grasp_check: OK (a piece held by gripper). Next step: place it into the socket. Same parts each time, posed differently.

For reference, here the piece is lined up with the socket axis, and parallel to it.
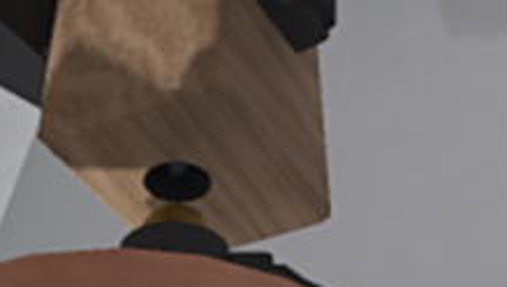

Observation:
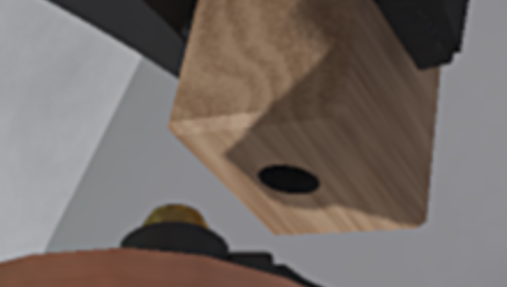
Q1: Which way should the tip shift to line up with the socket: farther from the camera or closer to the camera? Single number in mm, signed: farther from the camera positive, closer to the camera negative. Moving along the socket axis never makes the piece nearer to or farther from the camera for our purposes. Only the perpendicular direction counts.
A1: +11.8

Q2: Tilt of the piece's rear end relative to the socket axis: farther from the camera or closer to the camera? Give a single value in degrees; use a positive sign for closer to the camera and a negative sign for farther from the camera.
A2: +11

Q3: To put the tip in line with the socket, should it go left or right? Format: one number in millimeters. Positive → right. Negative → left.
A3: +15.3
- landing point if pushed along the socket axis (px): (197, 124)
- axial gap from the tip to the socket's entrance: 15.6 mm

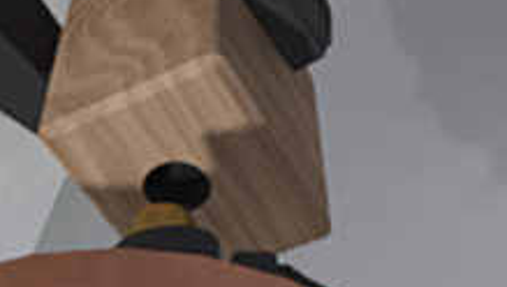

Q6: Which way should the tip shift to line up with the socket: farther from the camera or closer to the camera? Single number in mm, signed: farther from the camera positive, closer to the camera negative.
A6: +0.1

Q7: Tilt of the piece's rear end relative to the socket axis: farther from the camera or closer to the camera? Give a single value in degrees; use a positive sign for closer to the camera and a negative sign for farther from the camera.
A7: -16

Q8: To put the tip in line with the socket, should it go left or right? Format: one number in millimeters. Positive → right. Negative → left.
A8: +2.0
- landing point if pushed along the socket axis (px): (163, 186)
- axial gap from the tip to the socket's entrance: 6.5 mm

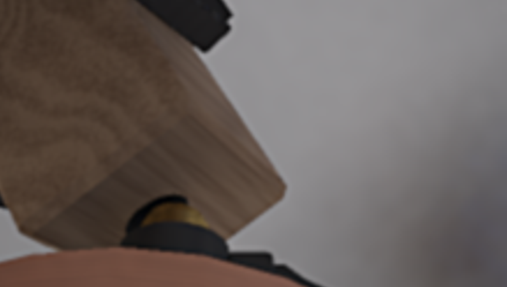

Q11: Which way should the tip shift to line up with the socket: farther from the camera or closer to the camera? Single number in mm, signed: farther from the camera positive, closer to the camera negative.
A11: +2.6

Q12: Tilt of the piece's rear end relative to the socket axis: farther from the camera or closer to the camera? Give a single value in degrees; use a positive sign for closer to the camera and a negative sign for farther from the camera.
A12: +10

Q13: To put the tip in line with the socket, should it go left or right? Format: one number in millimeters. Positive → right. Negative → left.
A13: -2.1
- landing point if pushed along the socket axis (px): (165, 201)
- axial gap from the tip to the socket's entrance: 3.3 mm

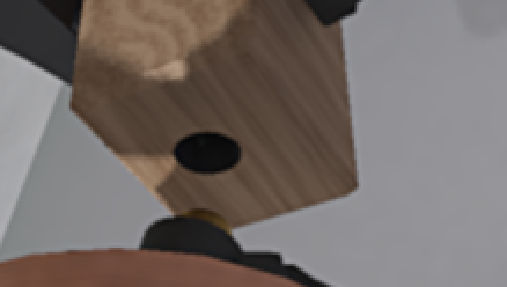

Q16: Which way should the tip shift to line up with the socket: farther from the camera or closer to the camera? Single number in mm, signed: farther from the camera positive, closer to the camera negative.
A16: -3.7

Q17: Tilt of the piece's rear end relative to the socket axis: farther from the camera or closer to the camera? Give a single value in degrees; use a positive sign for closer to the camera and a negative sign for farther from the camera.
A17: +9

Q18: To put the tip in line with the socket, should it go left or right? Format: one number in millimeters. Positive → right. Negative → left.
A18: +0.1
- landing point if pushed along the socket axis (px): (206, 169)
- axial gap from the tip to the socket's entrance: 10.6 mm

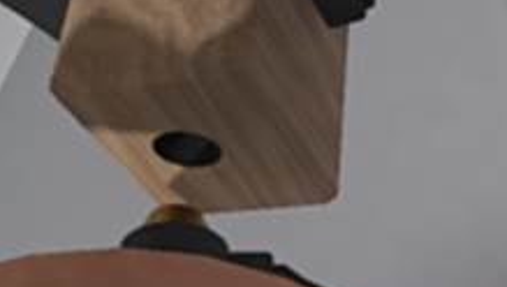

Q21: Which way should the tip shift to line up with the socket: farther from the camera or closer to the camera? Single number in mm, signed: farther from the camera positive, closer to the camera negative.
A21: -5.2

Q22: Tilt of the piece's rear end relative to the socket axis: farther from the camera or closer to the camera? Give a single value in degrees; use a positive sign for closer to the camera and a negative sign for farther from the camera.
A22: +10
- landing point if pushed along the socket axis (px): (184, 167)
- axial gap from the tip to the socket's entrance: 8.4 mm

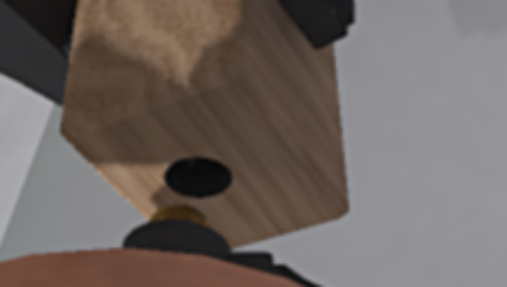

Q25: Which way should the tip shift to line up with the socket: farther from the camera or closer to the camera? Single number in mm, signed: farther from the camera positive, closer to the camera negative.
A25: -0.2

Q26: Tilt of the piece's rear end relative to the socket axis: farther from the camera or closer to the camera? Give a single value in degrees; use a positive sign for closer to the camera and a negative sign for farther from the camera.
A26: +3

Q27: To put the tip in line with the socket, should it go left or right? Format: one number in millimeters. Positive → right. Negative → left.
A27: +2.4
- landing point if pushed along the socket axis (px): (181, 178)
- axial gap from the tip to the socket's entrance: 7.6 mm

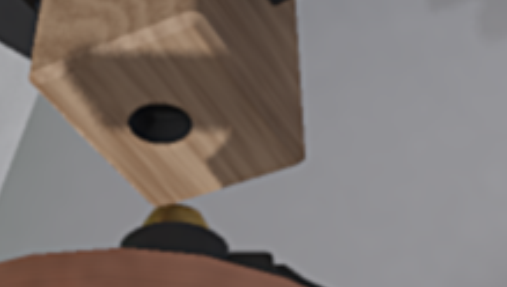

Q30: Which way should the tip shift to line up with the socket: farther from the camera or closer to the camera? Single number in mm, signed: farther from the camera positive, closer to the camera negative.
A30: +2.2

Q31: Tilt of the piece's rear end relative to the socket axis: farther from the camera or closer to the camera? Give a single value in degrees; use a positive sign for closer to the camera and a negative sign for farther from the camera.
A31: 0

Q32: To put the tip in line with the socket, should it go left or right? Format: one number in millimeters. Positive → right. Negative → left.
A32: -3.0
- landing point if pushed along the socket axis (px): (180, 116)
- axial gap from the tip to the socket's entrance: 19.2 mm
